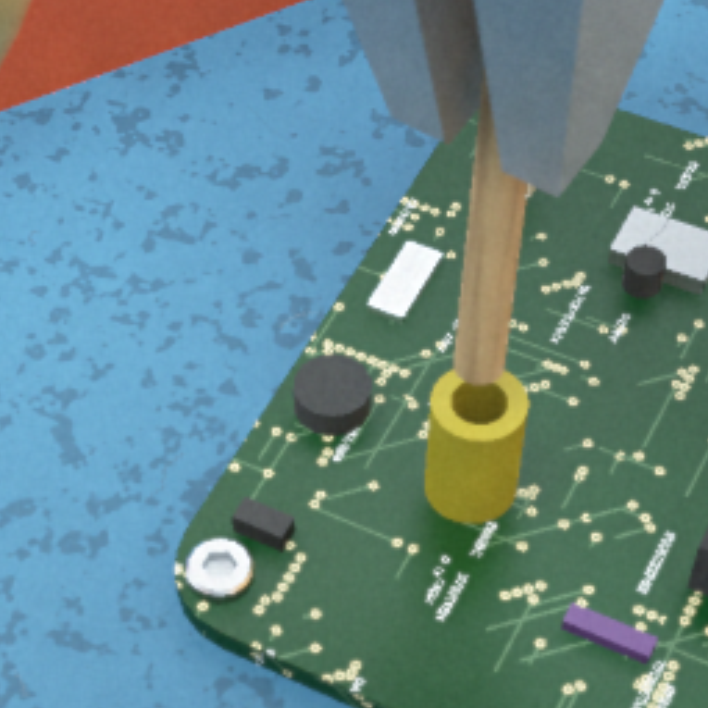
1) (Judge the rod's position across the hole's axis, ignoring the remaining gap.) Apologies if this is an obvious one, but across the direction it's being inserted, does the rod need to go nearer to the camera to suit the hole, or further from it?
further

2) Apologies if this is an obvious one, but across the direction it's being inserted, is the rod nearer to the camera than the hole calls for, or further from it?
nearer

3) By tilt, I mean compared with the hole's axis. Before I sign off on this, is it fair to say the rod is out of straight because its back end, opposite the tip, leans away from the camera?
Yes
